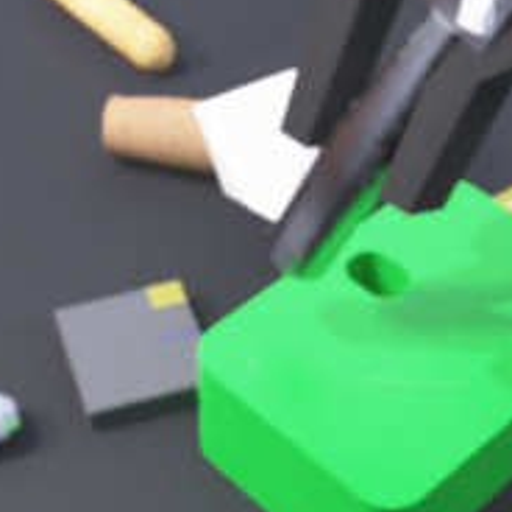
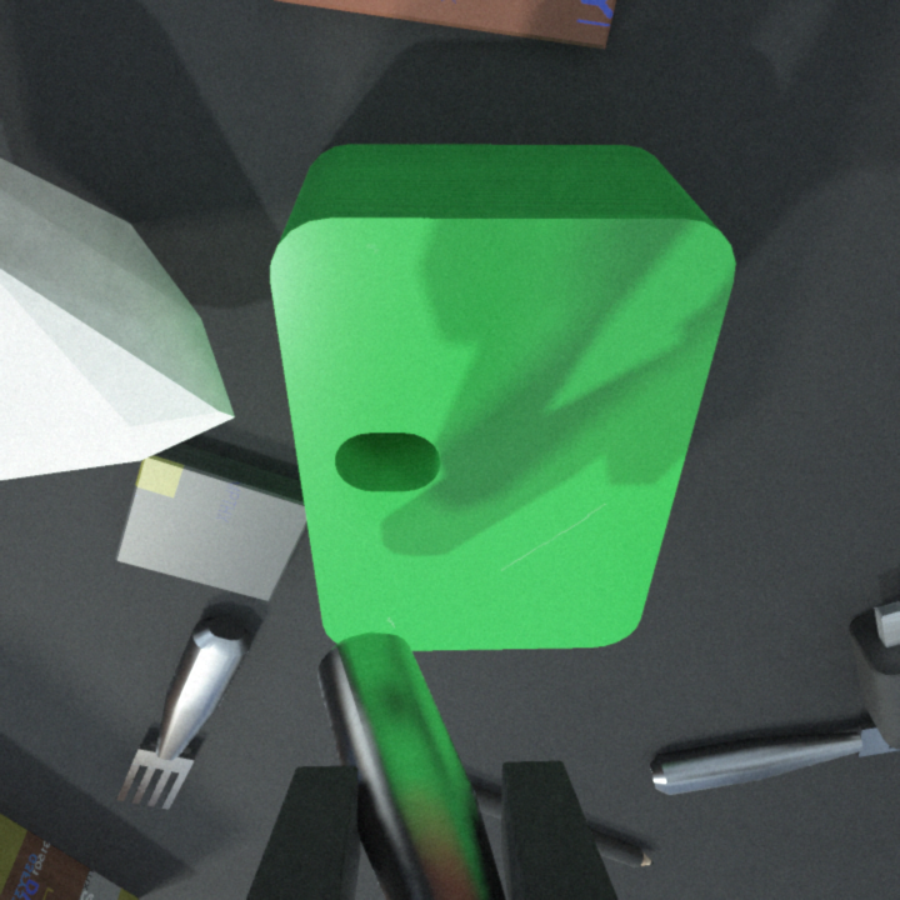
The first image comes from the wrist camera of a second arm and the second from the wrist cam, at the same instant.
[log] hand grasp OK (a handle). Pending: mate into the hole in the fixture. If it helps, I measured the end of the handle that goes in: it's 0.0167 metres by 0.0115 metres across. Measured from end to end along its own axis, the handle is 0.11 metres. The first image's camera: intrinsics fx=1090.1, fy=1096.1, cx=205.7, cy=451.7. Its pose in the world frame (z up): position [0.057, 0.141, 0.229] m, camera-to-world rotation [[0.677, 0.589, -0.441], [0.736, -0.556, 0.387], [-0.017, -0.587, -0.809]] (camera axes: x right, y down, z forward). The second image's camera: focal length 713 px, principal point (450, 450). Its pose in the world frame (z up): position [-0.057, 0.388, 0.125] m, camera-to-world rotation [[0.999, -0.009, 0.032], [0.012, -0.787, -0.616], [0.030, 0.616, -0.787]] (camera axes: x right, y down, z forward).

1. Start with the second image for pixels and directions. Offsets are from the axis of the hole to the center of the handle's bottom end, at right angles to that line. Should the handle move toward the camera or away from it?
toward
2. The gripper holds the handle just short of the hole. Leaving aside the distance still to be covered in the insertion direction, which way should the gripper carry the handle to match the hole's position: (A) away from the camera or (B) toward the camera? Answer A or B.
B
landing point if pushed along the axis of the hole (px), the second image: (366, 571)
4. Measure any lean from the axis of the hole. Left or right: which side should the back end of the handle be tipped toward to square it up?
Left
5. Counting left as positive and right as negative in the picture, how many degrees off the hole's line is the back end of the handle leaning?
-16.3°
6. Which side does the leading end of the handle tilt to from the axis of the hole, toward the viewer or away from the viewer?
away
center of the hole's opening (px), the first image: (377, 274)
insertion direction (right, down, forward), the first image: [0.02, 0.59, 0.81]
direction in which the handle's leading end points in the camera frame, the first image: [-0.35, 0.48, 0.80]
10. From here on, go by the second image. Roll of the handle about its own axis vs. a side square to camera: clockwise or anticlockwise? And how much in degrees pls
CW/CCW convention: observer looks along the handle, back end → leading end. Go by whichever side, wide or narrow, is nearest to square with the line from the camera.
clockwise, 10.3°
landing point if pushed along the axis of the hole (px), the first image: (286, 318)
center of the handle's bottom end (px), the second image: (359, 649)
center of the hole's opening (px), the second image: (387, 463)
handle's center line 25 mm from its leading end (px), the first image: (336, 192)
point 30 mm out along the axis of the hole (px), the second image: (379, 595)
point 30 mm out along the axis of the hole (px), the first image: (391, 182)
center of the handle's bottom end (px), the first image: (289, 263)
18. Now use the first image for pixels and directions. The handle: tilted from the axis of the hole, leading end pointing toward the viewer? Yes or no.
no
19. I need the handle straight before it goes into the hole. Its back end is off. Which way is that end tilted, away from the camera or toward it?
Toward the camera.
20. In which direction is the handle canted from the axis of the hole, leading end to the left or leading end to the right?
left
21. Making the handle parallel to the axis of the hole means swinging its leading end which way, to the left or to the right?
right
